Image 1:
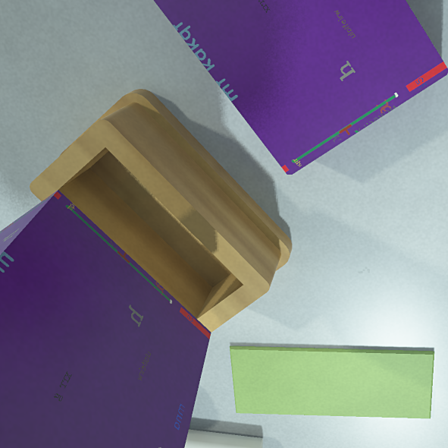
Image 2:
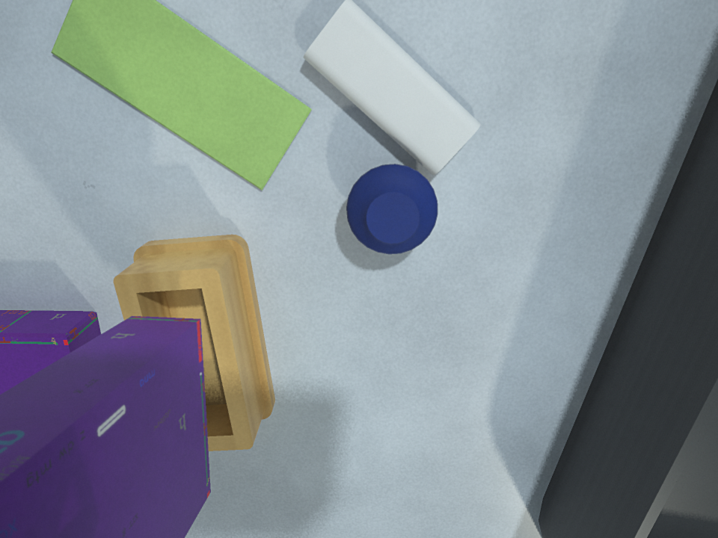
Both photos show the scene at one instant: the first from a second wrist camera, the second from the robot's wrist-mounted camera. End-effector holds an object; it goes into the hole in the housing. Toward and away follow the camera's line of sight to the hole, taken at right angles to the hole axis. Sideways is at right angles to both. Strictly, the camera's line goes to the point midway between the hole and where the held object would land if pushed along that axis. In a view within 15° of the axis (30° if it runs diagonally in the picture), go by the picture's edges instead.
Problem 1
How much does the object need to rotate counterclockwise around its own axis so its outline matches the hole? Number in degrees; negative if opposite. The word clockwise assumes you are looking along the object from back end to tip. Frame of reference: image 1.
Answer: 5

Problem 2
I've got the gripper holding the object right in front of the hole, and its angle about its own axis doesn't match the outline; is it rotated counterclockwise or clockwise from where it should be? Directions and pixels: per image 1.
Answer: It's rotated 5° clockwise from where it should be.

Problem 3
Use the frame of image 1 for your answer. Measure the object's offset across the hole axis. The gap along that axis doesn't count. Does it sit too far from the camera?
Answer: Yes.

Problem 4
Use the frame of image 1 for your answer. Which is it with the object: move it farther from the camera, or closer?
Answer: Move it closer to the camera, 2 mm.
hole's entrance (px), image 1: (152, 239)
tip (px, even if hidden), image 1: (112, 283)
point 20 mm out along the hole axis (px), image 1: (108, 291)
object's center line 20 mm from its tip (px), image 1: (71, 362)
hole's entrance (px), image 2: (187, 367)
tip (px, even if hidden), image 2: (174, 405)
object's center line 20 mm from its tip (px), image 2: (122, 462)
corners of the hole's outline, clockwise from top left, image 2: (136, 292), (201, 288), (233, 435), (174, 438)
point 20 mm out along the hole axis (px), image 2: (152, 421)
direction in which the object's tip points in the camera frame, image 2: [0.09, -0.22, 0.97]
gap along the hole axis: 15 mm
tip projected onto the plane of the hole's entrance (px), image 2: (197, 367)
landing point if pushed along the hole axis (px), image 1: (144, 245)

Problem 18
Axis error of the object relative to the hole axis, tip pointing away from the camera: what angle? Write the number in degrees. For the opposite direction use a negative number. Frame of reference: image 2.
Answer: 5
